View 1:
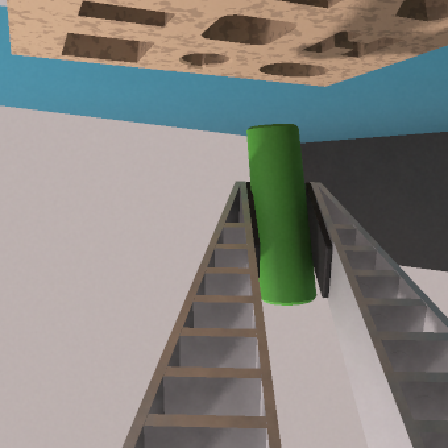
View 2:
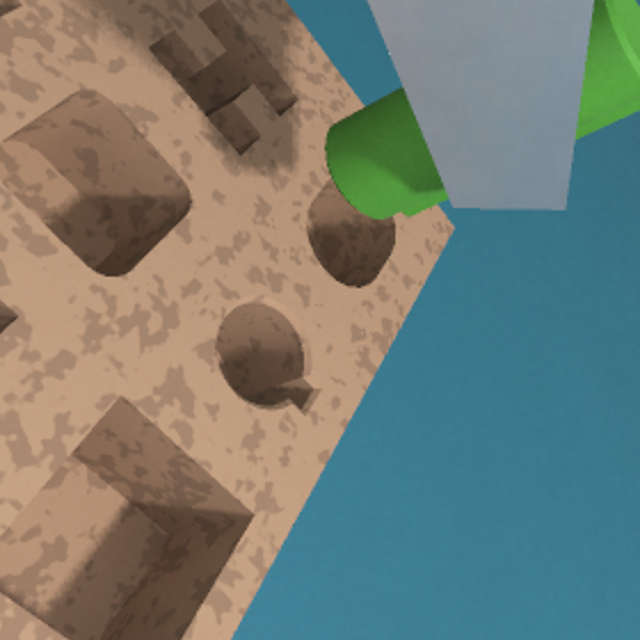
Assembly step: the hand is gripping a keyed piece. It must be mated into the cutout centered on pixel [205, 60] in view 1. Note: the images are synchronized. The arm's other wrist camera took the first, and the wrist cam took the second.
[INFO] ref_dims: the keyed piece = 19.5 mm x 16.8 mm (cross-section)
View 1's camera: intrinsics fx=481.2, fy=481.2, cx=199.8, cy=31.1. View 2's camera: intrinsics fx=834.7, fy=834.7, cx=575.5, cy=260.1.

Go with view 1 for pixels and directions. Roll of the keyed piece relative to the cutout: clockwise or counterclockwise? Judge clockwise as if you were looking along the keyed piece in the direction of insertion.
Counterclockwise
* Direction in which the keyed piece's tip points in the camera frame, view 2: [-0.86, 0.34, 0.39]
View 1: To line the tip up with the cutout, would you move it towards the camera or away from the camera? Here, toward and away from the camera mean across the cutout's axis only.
Away
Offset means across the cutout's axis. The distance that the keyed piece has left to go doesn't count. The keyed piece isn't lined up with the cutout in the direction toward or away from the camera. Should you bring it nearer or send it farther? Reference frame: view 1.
Farther
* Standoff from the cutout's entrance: 2.40 cm
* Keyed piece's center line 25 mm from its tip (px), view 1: [279, 208]
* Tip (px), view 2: [359, 172]
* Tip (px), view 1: [272, 126]
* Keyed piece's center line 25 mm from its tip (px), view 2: [487, 107]
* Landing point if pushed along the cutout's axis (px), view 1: [270, 55]
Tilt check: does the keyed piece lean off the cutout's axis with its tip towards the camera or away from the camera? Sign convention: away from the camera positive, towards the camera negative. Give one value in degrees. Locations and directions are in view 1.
-1.8
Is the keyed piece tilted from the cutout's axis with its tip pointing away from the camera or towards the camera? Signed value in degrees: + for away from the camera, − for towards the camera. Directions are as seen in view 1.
-1.8
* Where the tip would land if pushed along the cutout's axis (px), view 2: [258, 220]
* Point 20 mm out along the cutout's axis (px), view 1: [204, 116]
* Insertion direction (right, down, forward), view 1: [0.02, -0.95, 0.32]
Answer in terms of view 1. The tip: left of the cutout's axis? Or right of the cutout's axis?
Right
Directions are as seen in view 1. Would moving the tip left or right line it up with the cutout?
Left
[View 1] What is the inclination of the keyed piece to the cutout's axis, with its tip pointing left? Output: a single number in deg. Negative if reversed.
+3.9
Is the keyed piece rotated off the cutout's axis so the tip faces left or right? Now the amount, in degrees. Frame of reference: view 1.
3.9° left
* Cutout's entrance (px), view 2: [266, 352]
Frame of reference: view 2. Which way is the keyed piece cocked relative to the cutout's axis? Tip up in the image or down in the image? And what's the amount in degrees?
1.6° down
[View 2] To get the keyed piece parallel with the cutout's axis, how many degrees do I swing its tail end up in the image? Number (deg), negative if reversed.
-1.6
